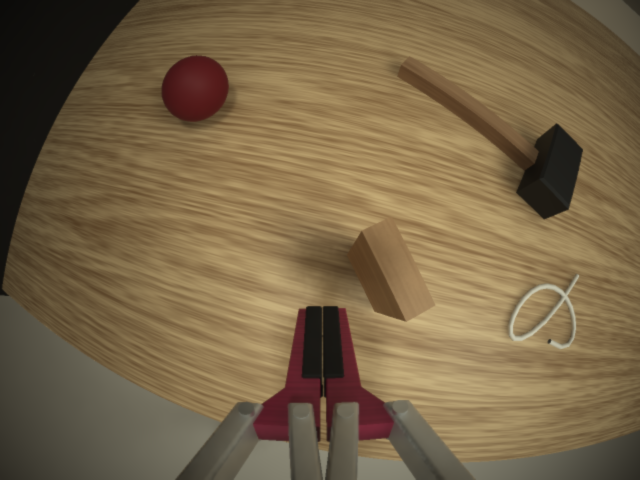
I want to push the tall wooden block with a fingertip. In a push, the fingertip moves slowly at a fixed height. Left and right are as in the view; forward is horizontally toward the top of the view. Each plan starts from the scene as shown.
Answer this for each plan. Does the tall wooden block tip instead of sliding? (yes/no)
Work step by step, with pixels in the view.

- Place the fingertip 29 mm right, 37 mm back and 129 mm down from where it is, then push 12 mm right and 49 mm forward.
Center of mass: [381, 274]
Path: [355, 347] to [369, 290]
The push is 12 mm up, and the edge of the base is 12 mm past the center of mass.
Tipping takes table friction over about 1.0, and most tables have less.
Answer: no

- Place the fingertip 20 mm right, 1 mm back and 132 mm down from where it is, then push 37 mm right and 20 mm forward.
Center of mass: [381, 274]
Path: [345, 306] to [387, 283]
The push is 9 mm up, and the edge of the base is 12 mm past the center of mass.
Tipping takes table friction over about 1.3, and most tables have less.
Answer: no
